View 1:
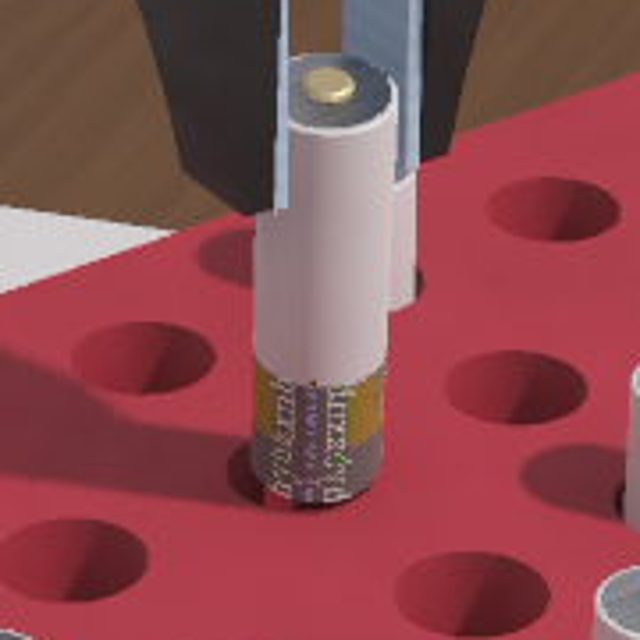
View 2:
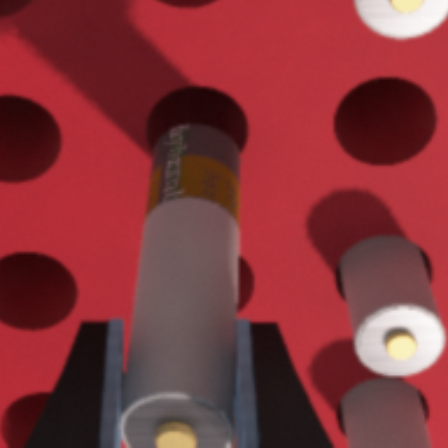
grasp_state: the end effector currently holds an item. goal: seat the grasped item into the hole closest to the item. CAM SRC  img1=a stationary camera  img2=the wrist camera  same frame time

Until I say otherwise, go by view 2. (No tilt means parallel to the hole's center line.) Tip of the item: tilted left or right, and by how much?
Right by 4°
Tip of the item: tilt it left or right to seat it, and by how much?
Left by 4°
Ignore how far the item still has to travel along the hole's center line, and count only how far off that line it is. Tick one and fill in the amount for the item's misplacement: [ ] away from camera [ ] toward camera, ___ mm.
Away from camera, 3.2 mm
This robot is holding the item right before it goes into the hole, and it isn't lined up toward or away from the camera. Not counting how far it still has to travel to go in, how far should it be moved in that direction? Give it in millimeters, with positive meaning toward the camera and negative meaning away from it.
+3.2 mm
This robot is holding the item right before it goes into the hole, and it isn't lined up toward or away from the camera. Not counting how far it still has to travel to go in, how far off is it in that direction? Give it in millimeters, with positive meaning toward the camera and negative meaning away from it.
-3.2 mm
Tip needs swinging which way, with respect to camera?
Away from the camera.
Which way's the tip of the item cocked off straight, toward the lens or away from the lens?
Toward
